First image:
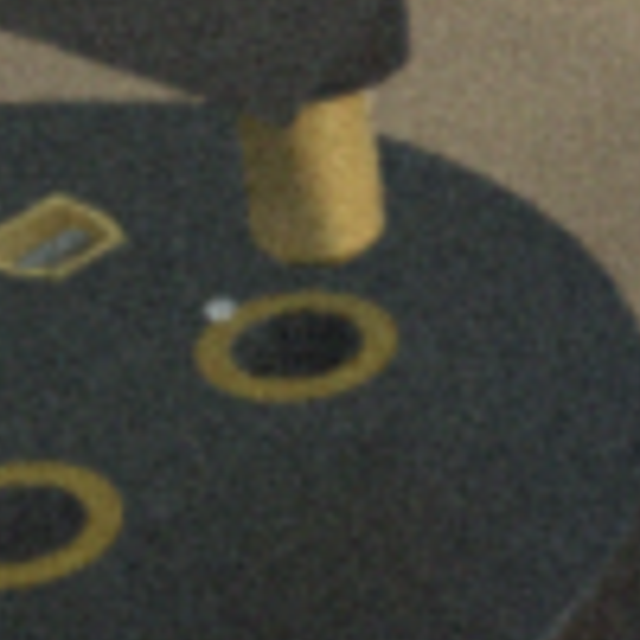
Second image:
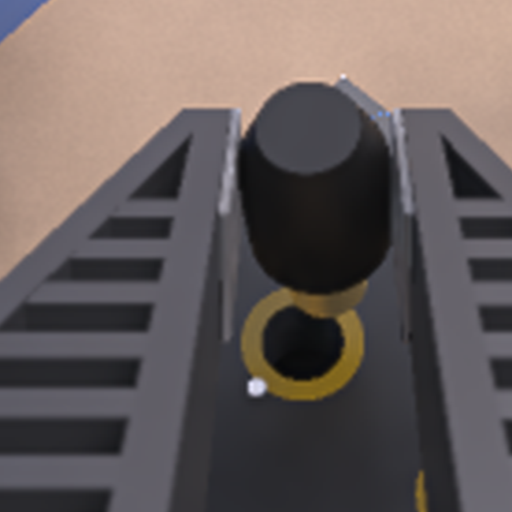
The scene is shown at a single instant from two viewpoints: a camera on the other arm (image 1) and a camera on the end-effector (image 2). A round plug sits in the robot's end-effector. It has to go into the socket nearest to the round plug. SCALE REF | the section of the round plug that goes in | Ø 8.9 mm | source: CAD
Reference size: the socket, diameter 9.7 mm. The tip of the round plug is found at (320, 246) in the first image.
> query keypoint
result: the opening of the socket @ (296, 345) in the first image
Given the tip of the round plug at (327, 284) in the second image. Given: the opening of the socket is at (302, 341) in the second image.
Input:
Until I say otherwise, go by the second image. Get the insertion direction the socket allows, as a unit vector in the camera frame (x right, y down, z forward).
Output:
[0.00, 0.51, 0.86]
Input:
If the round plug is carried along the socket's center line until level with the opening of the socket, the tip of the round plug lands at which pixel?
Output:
(327, 320)
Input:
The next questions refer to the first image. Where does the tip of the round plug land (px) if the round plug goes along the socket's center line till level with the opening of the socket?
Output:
(333, 364)
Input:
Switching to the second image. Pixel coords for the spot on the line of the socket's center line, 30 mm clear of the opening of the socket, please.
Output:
(298, 222)
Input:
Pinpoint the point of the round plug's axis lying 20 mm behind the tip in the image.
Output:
(317, 201)
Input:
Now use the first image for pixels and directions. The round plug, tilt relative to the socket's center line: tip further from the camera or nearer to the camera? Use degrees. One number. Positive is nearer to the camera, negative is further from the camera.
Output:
+3
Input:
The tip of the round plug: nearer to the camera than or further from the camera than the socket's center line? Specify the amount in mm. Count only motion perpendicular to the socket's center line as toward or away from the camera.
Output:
3 mm nearer
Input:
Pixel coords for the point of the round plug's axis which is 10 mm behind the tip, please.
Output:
(304, 113)
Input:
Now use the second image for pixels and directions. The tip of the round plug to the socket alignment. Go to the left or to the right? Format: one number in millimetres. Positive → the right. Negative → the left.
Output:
-3
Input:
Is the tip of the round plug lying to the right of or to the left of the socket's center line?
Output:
right
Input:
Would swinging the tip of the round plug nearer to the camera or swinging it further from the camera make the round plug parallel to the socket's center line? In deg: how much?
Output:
0 deg
